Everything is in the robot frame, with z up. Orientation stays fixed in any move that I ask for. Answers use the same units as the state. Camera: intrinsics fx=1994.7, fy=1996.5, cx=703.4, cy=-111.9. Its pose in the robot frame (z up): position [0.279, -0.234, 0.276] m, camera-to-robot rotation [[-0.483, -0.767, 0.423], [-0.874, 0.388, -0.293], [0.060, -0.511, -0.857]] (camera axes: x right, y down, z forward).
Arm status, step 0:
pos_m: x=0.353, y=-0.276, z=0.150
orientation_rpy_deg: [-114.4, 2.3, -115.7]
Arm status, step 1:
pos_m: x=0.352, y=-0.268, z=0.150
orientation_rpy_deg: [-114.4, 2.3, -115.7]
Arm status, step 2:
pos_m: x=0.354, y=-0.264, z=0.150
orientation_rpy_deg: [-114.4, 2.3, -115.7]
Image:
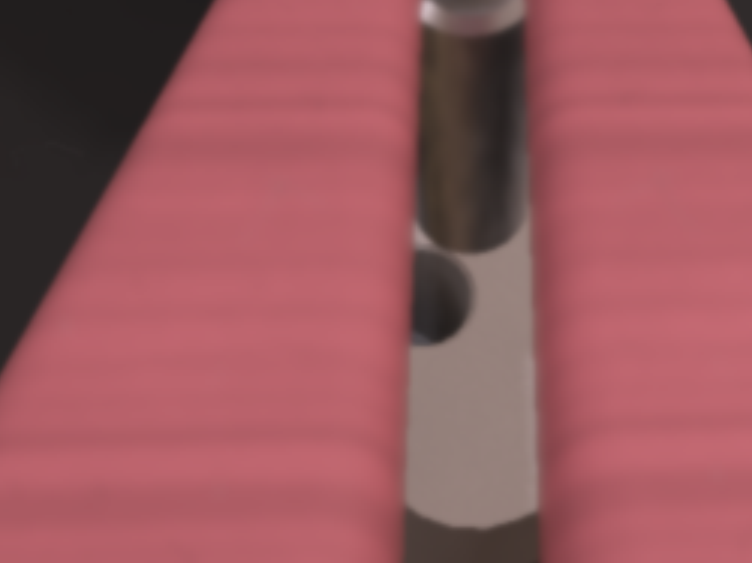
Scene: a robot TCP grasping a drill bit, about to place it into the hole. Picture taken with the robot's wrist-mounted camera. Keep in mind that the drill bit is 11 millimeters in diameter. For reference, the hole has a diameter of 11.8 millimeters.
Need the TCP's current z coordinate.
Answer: 0.150

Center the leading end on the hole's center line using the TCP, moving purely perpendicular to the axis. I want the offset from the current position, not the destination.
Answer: x=0.009, y=-0.004, z=-0.001

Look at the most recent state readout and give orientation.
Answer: [-114.4, 2.3, -115.7]

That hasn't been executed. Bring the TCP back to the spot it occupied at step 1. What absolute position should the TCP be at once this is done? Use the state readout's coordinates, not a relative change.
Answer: x=0.352, y=-0.268, z=0.150
